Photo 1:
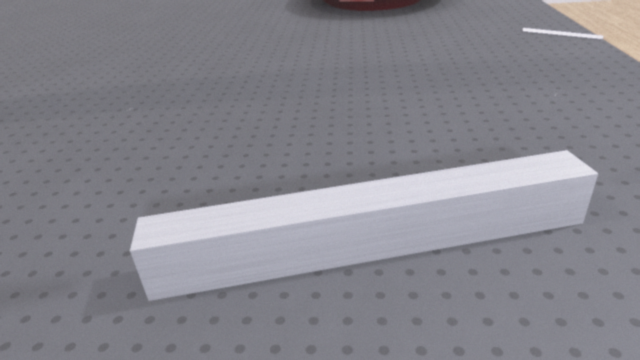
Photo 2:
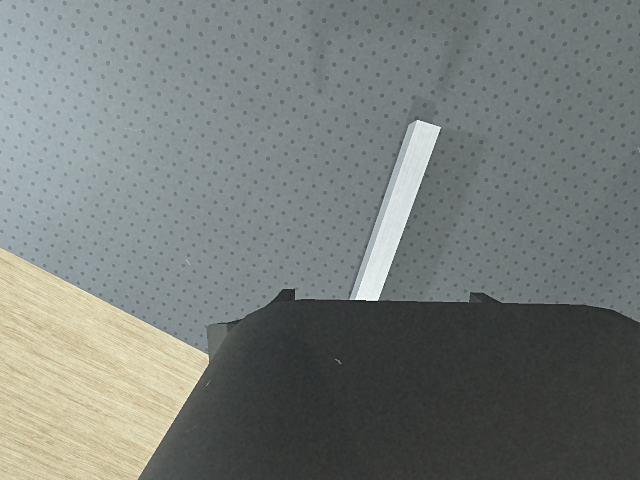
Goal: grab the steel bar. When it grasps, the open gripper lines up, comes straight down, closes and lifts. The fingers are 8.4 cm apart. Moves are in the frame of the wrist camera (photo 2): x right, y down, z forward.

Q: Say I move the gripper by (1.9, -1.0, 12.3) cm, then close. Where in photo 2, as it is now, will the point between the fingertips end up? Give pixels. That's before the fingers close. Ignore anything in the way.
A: (374, 260)

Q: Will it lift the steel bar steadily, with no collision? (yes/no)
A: no

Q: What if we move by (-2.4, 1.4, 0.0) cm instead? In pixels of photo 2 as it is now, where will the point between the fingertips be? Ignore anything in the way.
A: (331, 328)
